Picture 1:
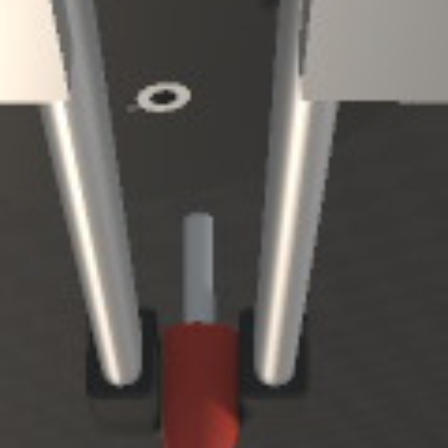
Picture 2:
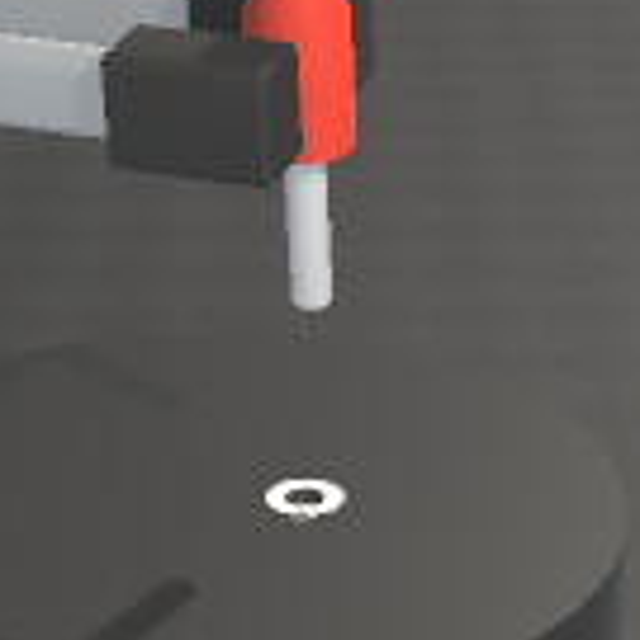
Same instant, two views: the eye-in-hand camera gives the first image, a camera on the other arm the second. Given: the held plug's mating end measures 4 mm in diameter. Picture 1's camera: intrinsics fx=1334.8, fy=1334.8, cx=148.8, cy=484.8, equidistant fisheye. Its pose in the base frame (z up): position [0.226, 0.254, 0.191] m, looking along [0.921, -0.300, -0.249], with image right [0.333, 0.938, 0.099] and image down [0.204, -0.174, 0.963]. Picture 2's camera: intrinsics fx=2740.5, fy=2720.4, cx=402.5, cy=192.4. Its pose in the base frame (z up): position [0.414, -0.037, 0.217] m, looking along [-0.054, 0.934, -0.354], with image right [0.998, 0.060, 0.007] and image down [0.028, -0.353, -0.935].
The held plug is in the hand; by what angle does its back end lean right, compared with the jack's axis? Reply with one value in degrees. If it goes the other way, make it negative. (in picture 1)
-6
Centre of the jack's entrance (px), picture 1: (163, 97)
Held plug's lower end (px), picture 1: (199, 216)
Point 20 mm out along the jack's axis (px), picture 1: (178, 218)
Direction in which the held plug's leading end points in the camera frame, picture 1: [0.01, -0.97, 0.25]
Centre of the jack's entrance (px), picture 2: (304, 497)
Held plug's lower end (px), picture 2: (312, 304)
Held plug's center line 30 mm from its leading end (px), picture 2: (296, 28)
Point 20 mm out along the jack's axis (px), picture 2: (303, 316)
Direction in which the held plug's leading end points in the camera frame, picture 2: [0.03, 0.89, 0.45]
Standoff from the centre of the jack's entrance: 20 mm
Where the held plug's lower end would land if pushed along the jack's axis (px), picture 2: (313, 484)
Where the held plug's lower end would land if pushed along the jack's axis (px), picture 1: (183, 94)
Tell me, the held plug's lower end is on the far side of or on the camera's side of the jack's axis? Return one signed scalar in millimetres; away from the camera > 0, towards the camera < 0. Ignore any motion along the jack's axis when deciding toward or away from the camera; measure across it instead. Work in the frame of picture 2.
3
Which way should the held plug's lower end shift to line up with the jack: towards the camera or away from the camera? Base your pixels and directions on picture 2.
Towards
